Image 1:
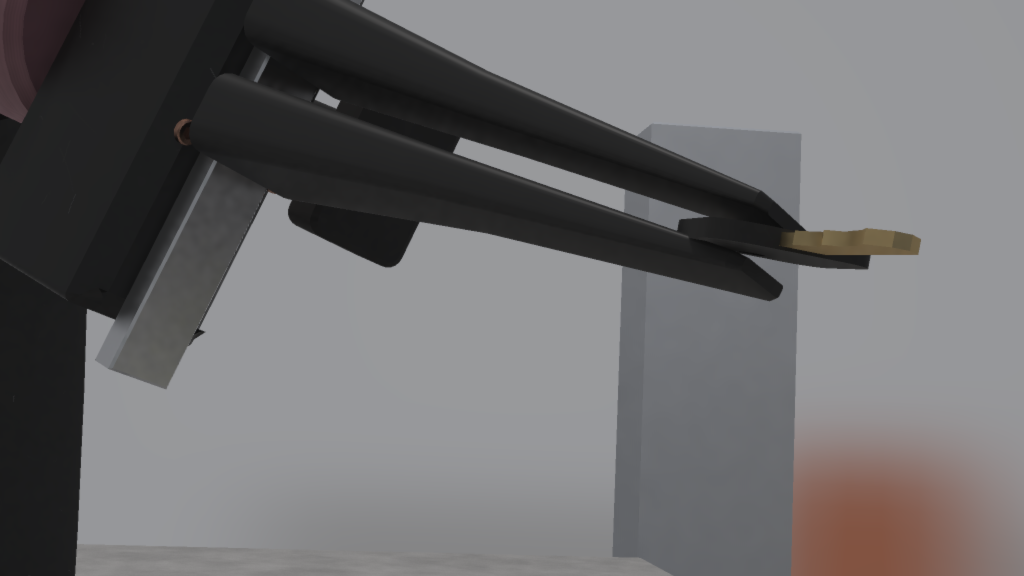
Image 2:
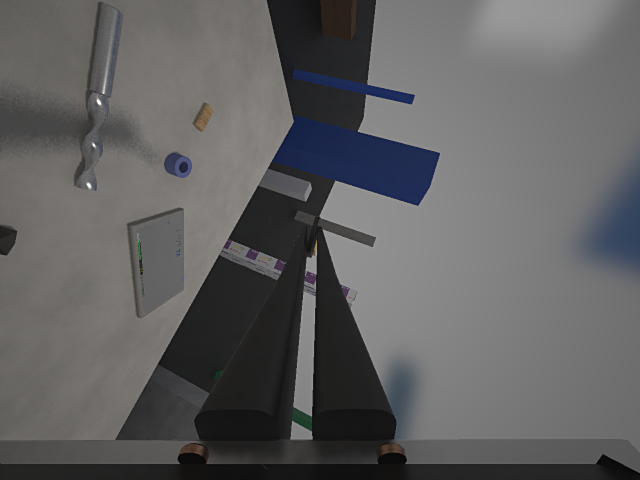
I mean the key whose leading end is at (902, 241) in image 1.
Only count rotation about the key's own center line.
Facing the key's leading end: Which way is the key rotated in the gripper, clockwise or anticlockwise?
Anticlockwise
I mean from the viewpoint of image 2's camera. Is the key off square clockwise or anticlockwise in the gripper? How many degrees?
15.8 degrees clockwise
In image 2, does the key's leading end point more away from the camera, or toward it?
Away
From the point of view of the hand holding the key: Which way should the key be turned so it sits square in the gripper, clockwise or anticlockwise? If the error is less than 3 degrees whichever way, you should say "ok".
Anticlockwise
